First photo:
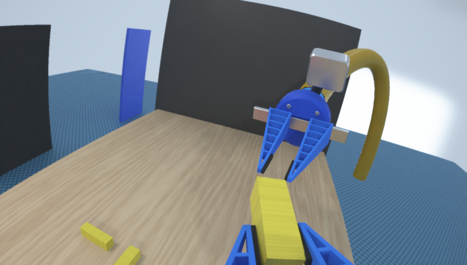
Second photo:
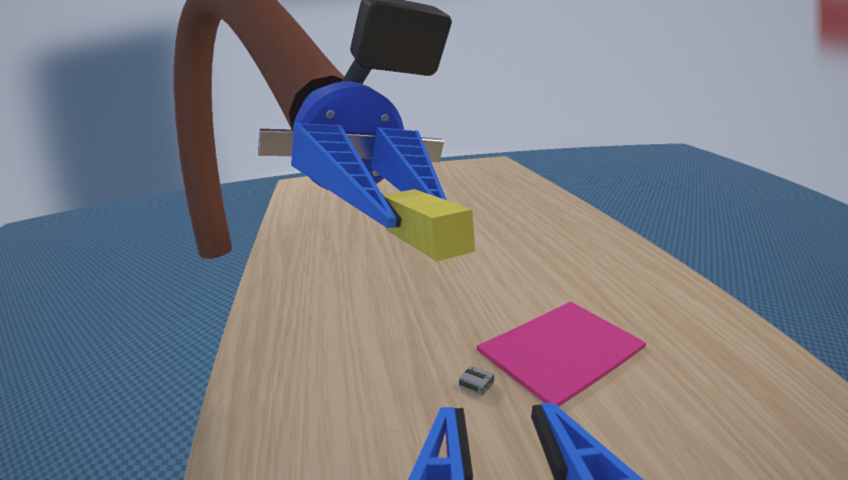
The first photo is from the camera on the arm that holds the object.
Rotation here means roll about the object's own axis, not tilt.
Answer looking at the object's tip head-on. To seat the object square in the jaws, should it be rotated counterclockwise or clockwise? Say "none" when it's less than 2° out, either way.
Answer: clockwise
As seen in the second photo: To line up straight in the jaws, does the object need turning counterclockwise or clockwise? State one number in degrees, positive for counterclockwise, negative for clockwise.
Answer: -11
